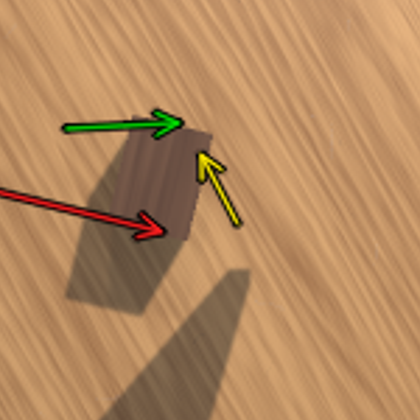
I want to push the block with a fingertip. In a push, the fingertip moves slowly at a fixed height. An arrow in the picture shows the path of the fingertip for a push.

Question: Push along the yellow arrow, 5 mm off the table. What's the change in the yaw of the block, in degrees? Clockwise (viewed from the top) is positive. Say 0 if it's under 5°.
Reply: -26
